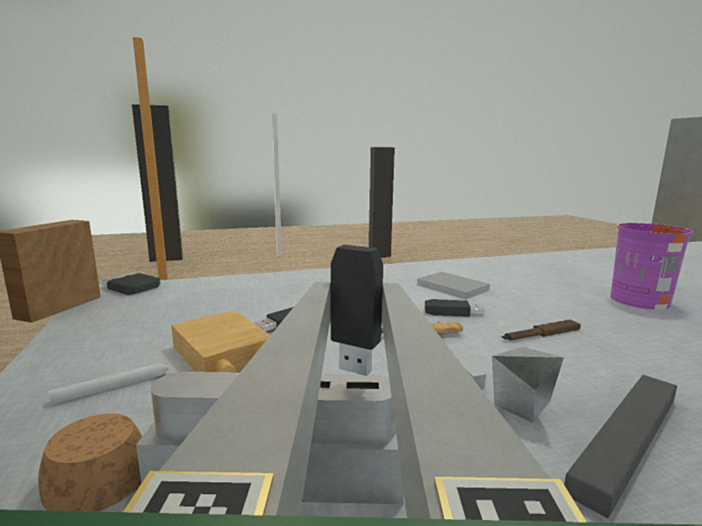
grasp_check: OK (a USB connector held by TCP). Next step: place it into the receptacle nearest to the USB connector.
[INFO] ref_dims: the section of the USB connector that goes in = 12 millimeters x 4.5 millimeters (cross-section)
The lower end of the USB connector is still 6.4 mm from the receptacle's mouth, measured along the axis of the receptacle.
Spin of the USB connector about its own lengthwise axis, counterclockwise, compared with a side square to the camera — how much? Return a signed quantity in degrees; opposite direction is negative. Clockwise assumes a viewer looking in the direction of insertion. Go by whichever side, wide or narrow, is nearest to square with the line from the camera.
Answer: -25
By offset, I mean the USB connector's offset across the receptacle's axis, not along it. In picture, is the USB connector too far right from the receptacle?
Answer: No
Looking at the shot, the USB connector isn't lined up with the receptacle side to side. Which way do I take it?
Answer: Right
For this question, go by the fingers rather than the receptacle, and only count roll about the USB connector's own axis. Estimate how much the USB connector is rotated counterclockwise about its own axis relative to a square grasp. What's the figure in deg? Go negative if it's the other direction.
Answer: -25
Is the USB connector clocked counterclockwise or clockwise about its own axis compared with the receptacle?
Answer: Clockwise
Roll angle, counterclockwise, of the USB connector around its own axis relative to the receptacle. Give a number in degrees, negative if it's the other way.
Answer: -25
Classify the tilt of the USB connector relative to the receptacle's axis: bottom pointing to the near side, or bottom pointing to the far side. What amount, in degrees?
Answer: 0 degrees
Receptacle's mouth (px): (362, 385)
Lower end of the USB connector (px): (355, 370)
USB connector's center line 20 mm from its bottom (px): (356, 321)
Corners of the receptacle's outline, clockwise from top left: (346, 381), (378, 382), (379, 389), (345, 388)
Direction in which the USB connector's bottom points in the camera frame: [-0.01, 0.97, 0.25]
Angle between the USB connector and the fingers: 90 degrees
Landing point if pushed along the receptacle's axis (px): (355, 385)
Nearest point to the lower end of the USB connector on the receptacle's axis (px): (362, 370)
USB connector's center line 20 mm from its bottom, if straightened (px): (356, 321)
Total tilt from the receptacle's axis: 0 degrees
